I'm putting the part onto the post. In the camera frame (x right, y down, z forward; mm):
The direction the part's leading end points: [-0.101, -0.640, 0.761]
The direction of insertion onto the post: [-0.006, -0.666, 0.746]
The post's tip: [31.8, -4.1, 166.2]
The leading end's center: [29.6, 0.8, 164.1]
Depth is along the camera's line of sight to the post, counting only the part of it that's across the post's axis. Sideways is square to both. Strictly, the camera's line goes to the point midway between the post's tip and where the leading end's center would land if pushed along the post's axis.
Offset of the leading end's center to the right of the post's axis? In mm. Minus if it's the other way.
-2.8
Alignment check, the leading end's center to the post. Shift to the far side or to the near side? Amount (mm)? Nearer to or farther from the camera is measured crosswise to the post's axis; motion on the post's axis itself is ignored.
Near side, 1.5 mm
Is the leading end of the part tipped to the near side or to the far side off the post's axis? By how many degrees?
Far side, 0.1°
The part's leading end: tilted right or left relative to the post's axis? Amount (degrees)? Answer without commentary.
Left, 5.7°
